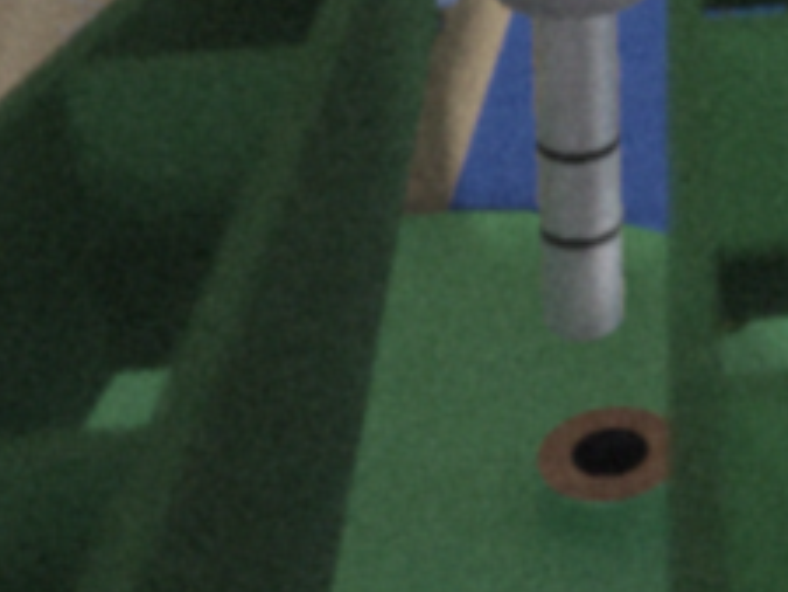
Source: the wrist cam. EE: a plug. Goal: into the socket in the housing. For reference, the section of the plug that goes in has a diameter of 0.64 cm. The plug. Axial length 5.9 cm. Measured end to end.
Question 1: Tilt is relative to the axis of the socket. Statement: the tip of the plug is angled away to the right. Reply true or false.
false

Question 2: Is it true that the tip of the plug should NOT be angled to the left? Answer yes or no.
yes

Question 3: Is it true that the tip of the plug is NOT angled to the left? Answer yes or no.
no

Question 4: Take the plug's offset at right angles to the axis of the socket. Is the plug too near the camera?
Yes

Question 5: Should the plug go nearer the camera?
No

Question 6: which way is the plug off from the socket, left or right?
left

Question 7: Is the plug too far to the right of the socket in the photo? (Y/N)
N
